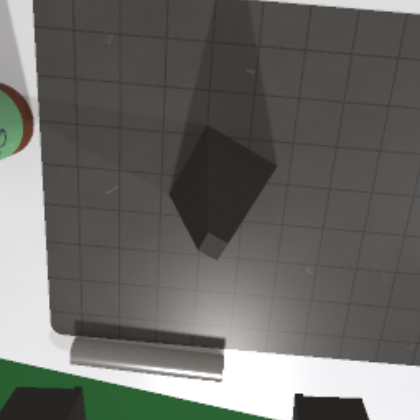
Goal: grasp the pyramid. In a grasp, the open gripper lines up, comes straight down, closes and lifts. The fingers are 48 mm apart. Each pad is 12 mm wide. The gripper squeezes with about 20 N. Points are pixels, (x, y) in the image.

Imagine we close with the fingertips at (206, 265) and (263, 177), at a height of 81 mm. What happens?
It's held firmly, and lifts cleanly.
